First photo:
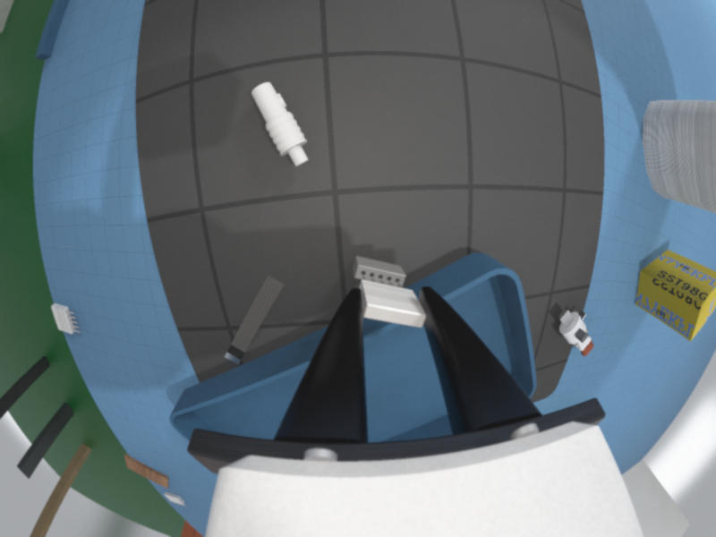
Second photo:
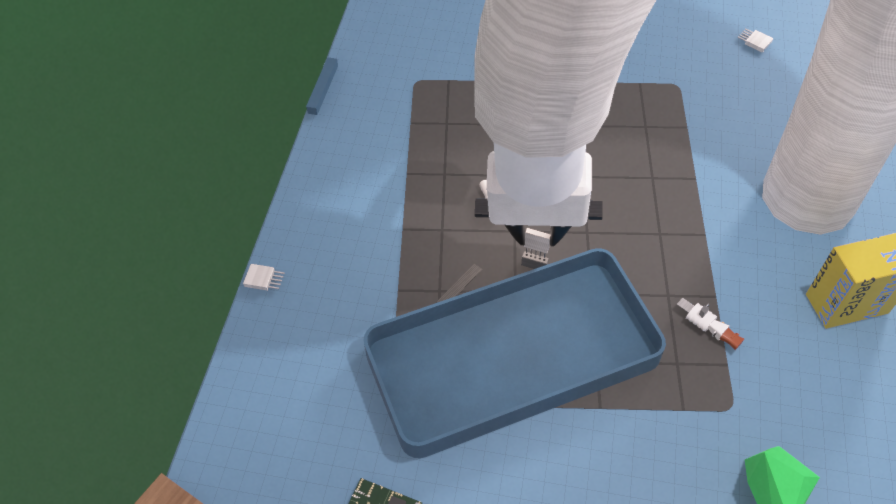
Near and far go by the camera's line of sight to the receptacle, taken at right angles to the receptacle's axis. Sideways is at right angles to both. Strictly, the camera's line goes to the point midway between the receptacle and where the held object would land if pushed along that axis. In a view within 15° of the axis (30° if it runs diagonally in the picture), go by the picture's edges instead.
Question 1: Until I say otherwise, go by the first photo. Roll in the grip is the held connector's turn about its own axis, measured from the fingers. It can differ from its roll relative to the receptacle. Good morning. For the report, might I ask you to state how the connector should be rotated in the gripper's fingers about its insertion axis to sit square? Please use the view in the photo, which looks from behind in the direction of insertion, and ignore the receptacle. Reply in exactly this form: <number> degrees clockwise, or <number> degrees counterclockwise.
16 degrees counterclockwise

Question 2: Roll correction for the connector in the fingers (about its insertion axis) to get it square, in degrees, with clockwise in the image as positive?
-16°
